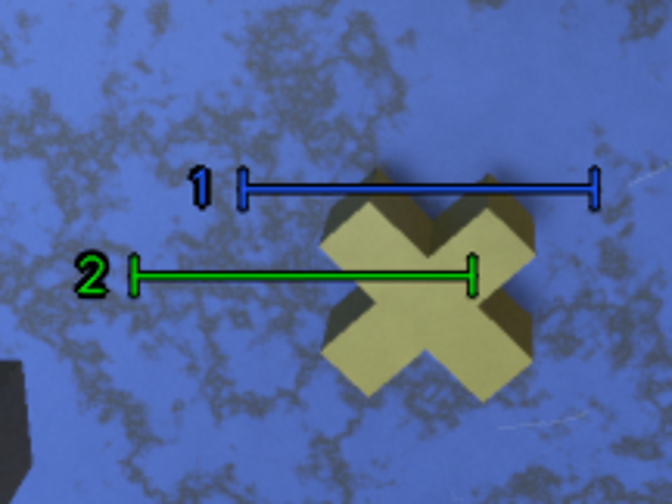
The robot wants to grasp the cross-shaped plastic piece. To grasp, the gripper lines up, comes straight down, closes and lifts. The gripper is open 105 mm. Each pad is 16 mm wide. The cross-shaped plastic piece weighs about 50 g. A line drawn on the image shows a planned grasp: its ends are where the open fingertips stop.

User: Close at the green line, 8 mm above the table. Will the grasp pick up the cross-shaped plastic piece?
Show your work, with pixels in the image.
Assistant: Open fingertips: (134, 276) and (472, 275)
Way in: a finger hits the cross-shaped plastic piece at (470, 299).
Answer: No.
